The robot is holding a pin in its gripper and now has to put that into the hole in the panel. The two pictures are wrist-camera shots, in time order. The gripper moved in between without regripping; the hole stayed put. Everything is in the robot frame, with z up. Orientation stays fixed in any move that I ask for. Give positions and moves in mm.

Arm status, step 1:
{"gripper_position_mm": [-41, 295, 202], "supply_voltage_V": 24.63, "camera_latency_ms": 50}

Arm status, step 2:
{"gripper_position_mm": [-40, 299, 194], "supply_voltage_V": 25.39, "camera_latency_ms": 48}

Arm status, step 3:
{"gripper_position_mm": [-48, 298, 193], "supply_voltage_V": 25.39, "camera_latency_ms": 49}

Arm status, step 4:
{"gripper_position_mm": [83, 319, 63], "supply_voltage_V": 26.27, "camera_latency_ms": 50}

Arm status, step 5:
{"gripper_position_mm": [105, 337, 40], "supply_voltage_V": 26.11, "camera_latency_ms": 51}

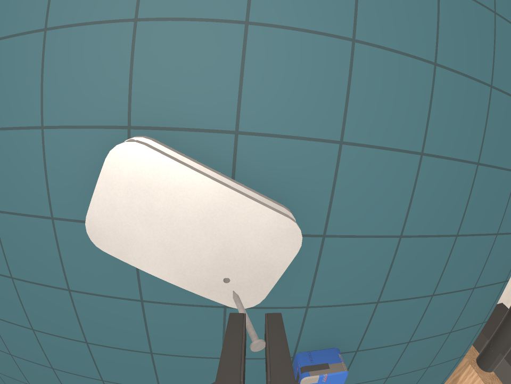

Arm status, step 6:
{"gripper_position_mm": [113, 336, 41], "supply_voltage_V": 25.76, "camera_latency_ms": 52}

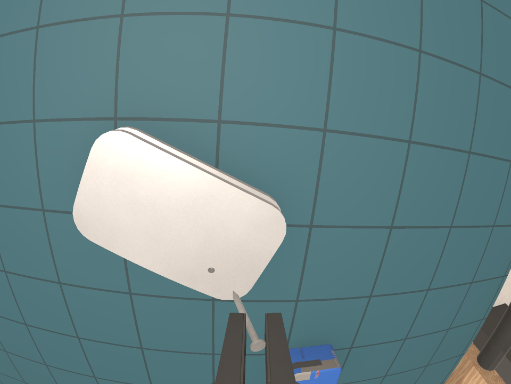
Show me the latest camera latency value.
52 ms
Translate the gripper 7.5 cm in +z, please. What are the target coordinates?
[113, 336, 116]
